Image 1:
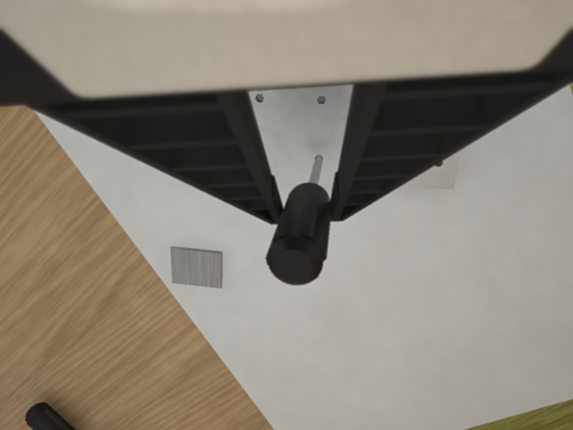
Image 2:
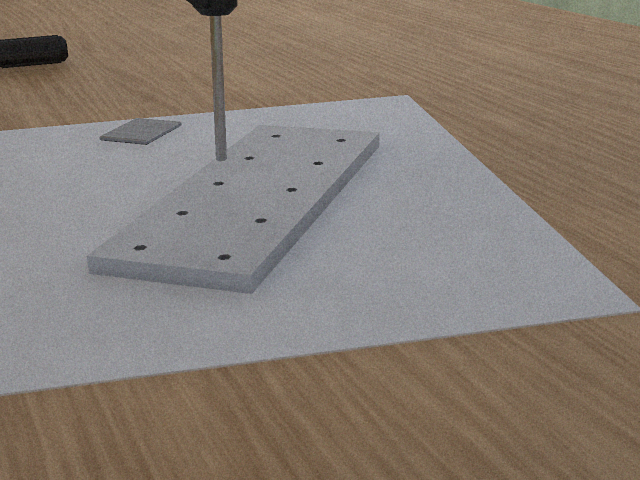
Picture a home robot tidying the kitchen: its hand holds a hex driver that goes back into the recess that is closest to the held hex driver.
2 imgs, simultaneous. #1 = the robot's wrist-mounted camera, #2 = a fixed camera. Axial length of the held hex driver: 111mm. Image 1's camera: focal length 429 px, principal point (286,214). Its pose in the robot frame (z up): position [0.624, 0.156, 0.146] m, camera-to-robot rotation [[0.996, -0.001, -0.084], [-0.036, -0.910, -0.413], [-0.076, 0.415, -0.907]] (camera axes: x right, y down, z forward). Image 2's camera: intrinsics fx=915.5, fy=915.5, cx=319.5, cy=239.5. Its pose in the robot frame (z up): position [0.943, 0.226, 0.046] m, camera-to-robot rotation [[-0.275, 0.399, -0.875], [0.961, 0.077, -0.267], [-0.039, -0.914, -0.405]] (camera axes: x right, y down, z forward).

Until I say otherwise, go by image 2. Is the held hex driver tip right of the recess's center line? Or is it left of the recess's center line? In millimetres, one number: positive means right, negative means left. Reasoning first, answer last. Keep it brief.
Tip at (221,160), recess at (218,183)
Gap along the axis ≈ 10.2 mm
Pushed straight in, it lands at (223,184)
Its miss has a component of 5.0 px right
Scale that way ≈ 2.49 px/mm
Offset = 5.0 / 2.49 = 2.0 mm
Answer: 2.0
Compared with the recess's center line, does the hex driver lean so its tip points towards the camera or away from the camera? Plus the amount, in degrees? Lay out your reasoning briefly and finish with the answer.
Tip at (221,160)
50 mm back along its center line: (216,32)
If it were straight, that would be at (210,34)
The difference has a component of 1.1 px away from the camera
At about 0.51 px/mm, that's 1.1 / 0.51 = 2.2 mm
Its tail end leans asin(2.2 / 50) = 3° that way, so its tip points towards the camera
Answer: Towards, 3°
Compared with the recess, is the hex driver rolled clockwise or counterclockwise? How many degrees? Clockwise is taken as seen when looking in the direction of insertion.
Hard to tell from this view: probably between 4° clockwise and 25° counterclockwise. A closer look or another angle would help.
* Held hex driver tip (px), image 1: (318,160)
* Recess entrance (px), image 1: (318,158)
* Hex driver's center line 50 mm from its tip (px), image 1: (311,193)
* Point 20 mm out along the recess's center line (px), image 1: (318,170)
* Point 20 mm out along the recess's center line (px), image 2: (214,136)
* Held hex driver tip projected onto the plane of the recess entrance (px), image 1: (319,154)
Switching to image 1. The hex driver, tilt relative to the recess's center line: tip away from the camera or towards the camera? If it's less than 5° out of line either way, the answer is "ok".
ok
